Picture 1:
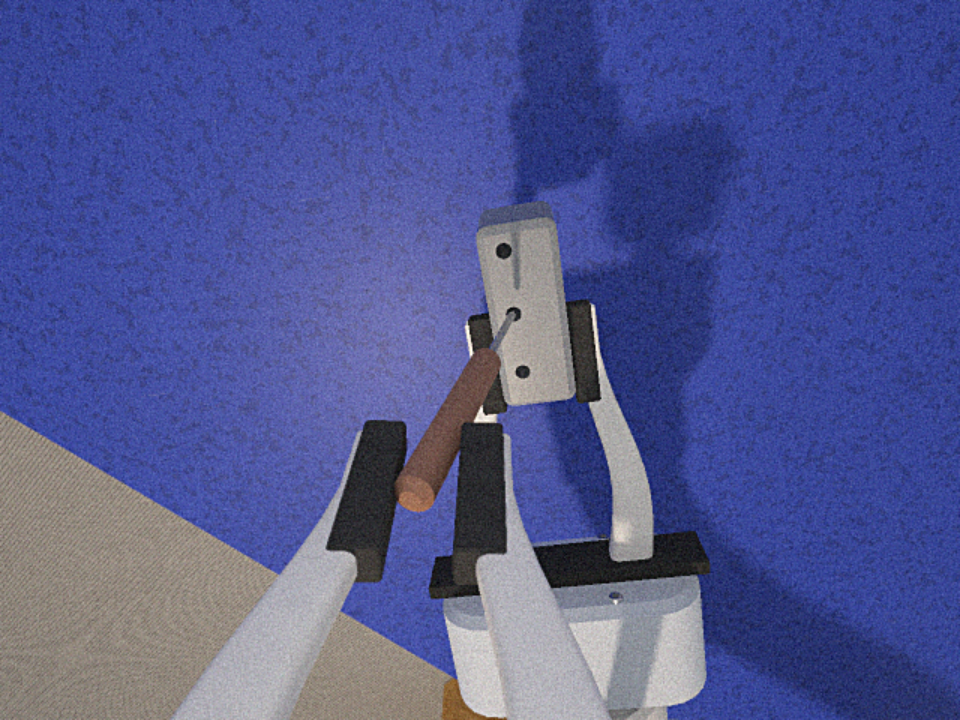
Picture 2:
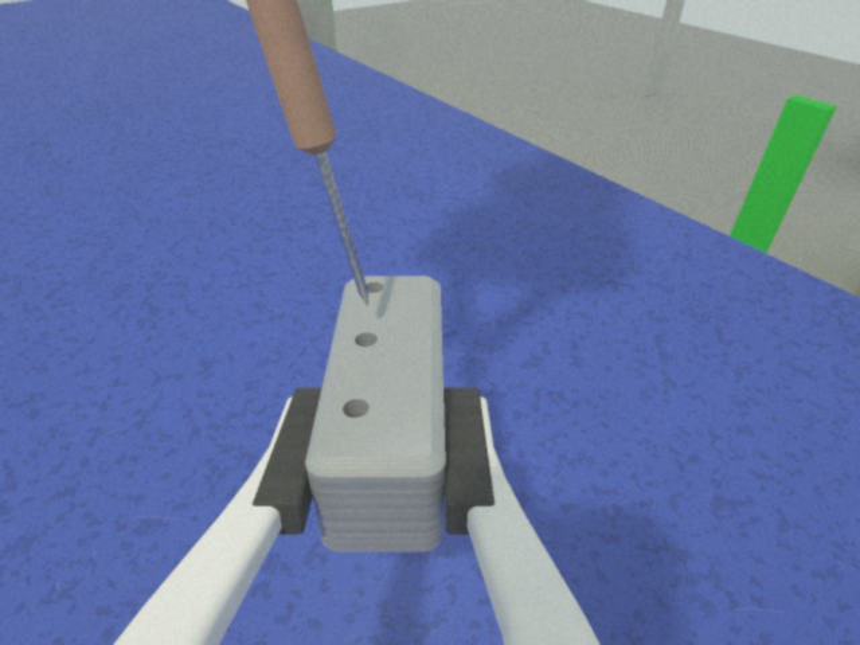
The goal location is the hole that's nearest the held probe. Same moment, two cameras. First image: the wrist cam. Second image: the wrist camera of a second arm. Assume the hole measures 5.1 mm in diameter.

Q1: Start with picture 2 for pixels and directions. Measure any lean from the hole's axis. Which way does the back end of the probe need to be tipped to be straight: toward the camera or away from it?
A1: The back end needs to be tipped toward the camera.
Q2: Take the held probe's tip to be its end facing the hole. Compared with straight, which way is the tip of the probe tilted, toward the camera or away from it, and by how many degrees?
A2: Toward the camera, 4°
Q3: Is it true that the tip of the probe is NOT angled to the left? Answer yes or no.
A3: yes
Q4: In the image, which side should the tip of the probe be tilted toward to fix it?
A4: Left
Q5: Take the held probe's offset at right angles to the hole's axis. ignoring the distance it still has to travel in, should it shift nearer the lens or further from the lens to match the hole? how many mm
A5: nearer the lens, 4 mm
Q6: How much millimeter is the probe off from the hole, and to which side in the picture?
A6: 1 mm to the right
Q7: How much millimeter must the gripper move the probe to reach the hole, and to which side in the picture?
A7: 1 mm to the left
